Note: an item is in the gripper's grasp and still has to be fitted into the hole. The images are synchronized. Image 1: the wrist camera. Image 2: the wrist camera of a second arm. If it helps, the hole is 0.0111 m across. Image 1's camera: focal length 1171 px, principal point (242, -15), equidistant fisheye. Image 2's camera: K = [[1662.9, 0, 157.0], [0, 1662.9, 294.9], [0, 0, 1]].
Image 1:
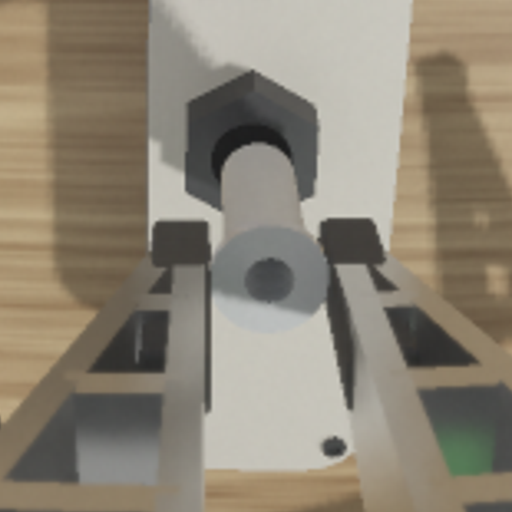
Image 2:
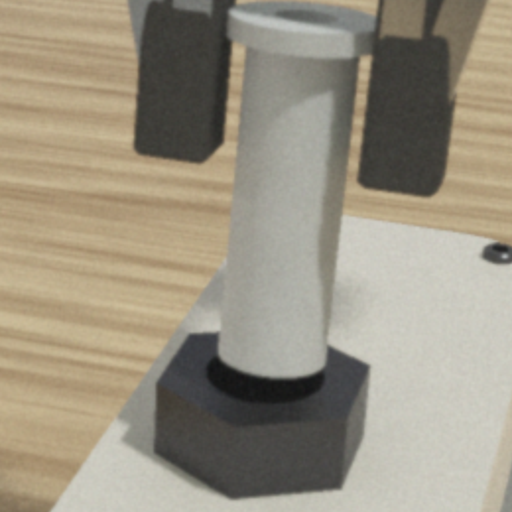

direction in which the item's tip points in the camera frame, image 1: [-0.03, -0.21, 0.98]
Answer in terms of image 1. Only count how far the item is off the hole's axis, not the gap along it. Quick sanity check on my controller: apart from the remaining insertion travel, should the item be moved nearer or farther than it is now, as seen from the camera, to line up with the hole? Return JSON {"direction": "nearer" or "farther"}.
{"direction": "nearer"}
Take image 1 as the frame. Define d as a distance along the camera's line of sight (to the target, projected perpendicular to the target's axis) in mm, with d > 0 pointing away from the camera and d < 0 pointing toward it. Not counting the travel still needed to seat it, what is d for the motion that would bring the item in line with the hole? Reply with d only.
-1
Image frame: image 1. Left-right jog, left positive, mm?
1 mm
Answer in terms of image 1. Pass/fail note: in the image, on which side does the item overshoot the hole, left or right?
Right
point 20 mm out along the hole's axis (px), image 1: (255, 234)
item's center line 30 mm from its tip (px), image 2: (305, 29)
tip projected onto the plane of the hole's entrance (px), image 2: (270, 381)
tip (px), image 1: (257, 178)
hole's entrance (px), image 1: (251, 160)
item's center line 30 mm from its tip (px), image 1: (269, 276)
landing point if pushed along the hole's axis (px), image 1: (257, 169)
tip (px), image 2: (271, 355)
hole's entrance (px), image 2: (265, 373)
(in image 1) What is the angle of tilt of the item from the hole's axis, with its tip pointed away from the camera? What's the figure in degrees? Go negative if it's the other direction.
5.8
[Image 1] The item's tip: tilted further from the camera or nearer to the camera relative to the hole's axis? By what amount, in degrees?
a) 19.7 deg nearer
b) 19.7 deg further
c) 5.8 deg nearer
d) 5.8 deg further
d
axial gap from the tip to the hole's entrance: 3 mm
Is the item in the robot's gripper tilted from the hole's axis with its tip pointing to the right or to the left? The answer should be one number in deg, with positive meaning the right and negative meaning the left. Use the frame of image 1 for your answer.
-1.0
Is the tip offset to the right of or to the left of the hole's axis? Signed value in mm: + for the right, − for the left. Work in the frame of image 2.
1
